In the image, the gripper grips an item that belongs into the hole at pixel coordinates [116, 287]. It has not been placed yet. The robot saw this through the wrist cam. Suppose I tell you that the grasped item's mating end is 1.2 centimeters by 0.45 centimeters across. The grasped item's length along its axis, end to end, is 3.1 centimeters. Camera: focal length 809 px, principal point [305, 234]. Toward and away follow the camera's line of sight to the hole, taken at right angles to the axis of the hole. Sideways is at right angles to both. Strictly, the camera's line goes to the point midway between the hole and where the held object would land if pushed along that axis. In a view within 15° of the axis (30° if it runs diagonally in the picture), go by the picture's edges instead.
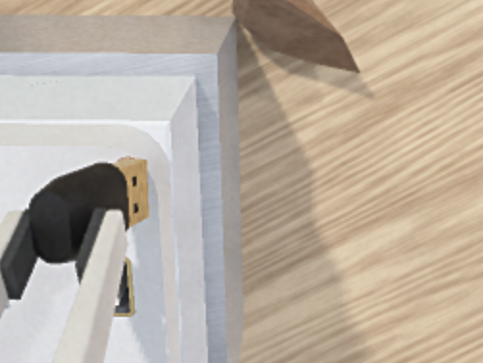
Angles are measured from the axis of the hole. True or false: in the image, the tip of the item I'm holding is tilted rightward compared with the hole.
True

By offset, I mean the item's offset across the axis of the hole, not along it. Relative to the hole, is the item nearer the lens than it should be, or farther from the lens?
Nearer

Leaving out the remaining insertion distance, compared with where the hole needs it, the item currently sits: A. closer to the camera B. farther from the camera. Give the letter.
A
